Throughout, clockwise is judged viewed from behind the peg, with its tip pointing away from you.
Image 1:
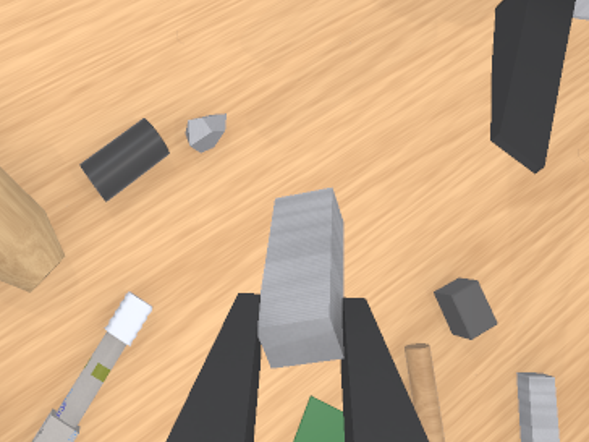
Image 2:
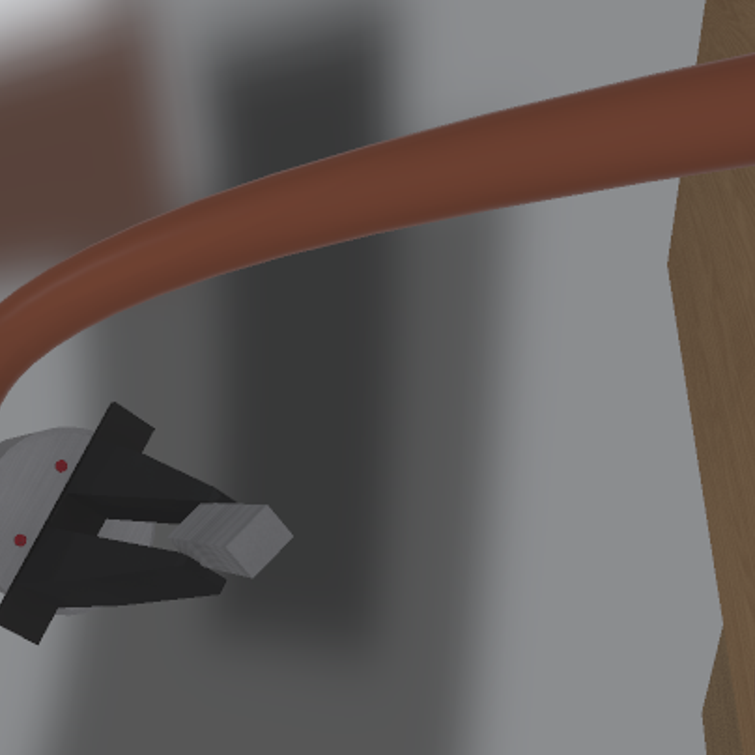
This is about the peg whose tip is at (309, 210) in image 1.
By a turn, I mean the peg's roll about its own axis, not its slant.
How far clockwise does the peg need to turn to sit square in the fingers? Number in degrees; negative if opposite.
+17
